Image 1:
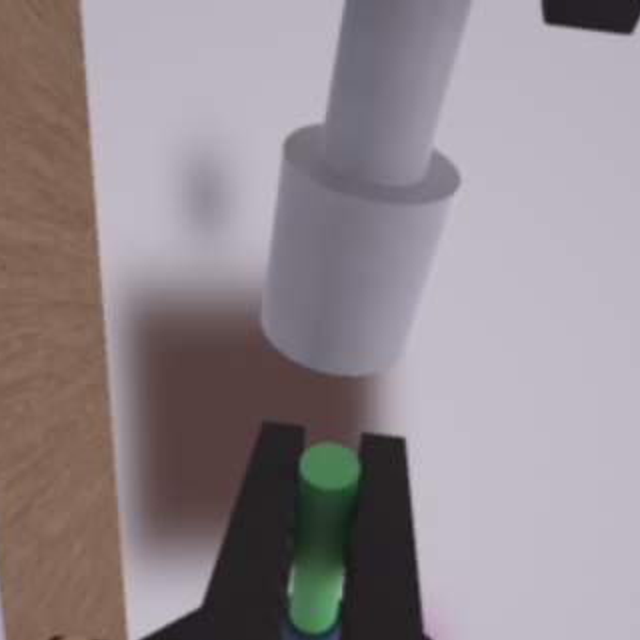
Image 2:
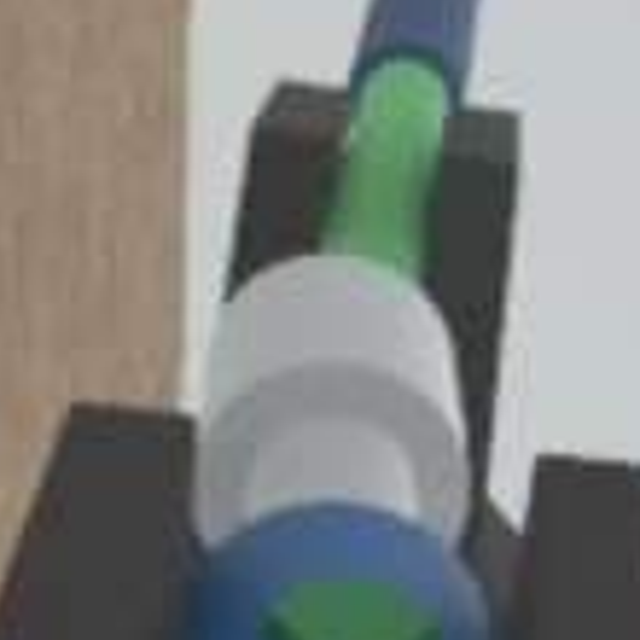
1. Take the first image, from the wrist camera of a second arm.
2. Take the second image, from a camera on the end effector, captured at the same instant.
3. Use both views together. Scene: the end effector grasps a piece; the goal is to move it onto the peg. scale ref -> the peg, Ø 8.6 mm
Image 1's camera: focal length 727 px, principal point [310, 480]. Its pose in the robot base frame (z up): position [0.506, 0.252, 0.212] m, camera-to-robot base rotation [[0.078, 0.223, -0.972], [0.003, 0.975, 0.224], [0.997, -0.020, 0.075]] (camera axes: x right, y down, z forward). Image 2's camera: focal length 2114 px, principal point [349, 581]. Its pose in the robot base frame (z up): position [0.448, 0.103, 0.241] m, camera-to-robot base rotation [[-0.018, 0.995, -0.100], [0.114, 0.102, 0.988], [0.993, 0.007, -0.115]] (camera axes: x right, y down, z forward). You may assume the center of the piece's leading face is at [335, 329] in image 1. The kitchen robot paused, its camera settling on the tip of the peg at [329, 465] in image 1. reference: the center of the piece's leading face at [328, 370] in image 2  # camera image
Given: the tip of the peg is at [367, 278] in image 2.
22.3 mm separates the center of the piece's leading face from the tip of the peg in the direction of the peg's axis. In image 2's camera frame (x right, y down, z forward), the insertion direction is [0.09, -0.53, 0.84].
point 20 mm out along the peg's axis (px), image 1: [341, 358]
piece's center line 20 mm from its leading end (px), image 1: [371, 164]
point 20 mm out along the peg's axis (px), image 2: [343, 388]
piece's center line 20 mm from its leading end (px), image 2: [330, 489]
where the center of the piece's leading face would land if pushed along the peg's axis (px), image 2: [356, 249]
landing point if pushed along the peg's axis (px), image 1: [323, 451]

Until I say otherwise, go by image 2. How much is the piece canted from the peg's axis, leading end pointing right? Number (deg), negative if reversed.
-5

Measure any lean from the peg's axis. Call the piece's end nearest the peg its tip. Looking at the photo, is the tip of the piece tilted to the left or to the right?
To the left.

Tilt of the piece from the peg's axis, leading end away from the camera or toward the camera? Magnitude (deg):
5 deg away

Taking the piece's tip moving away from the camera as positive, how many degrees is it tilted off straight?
5°

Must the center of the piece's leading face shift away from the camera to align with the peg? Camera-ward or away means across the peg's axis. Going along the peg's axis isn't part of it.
yes

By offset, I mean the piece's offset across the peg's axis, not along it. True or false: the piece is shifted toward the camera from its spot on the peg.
True

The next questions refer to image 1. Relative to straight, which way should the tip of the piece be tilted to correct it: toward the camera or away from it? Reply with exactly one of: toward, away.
away

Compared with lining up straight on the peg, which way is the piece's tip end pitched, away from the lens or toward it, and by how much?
Toward the lens, 5°
